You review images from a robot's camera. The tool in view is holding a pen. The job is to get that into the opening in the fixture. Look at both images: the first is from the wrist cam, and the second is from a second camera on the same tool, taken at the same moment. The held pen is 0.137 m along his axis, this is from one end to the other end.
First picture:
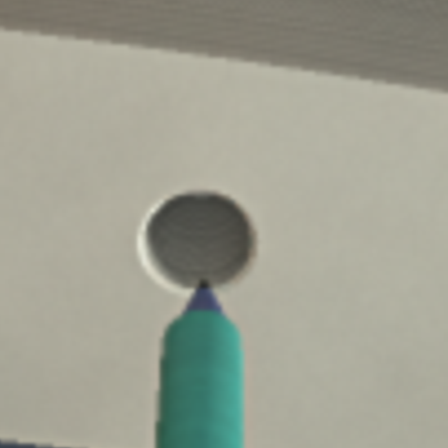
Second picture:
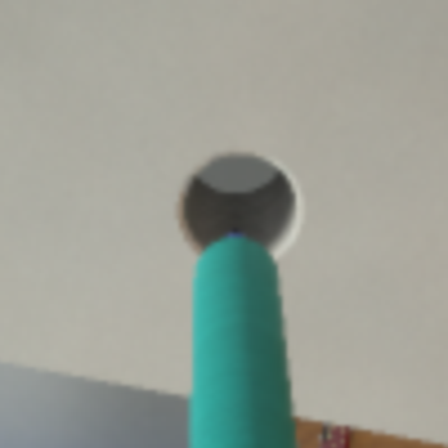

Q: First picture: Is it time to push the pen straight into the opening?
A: Yes. It's lined up and straight, so slide it straight in.
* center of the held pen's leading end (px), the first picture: (204, 283)
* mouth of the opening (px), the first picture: (198, 244)
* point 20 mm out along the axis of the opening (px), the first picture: (195, 306)
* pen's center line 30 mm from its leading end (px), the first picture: (201, 388)
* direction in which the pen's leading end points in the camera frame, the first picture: [0.01, -0.58, 0.81]
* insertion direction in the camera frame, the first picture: [0.01, -0.58, 0.81]
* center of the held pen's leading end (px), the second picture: (234, 232)
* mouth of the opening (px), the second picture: (240, 210)
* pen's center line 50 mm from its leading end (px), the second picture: (240, 370)
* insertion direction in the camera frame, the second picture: [-0.04, -0.33, 0.94]
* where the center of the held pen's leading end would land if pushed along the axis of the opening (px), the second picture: (233, 206)
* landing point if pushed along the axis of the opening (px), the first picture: (205, 246)
